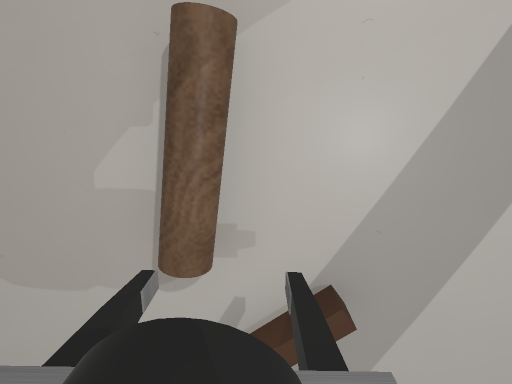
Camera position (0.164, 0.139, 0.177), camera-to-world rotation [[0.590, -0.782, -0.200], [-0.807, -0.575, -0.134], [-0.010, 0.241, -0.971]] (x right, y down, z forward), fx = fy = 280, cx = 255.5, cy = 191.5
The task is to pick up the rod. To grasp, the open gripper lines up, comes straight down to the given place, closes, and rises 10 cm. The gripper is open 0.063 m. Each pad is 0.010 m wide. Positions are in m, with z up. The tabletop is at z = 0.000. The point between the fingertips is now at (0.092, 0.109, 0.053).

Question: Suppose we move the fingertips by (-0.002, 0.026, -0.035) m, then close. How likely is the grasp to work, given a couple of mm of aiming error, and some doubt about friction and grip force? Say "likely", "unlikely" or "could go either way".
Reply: likely

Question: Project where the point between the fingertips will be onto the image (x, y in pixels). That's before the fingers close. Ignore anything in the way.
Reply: (191, 228)

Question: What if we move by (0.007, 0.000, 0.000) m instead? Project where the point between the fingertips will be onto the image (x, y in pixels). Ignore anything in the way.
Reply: (229, 269)

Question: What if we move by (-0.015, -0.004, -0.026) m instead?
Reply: (218, 276)

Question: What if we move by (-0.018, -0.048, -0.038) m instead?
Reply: (273, 306)
